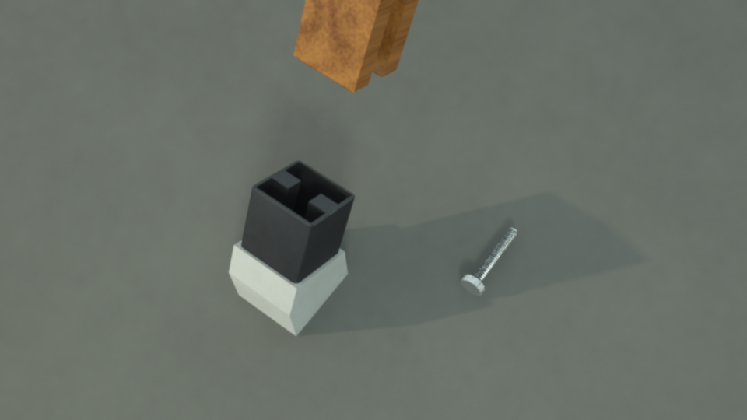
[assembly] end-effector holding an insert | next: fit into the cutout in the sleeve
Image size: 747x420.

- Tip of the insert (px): [345, 65]
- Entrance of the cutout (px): [304, 191]
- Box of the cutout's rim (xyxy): [260, 162, 347, 222]
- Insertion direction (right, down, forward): [-0.25, 0.76, 0.60]
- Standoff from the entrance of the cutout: 52.4 mm
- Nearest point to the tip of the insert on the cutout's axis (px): [336, 62]
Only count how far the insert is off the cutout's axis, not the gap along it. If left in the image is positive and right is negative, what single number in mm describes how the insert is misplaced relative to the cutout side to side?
-2.8 mm
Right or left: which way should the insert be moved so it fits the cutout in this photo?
left
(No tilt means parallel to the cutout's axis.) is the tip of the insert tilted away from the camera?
yes
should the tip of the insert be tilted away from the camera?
no
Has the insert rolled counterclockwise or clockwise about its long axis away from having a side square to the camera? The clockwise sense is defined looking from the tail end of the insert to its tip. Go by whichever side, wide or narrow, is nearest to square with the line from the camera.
Clockwise
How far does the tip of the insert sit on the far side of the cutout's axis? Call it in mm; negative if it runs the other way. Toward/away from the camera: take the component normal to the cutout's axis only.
-0.7
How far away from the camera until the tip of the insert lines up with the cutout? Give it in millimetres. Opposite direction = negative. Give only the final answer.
0.7
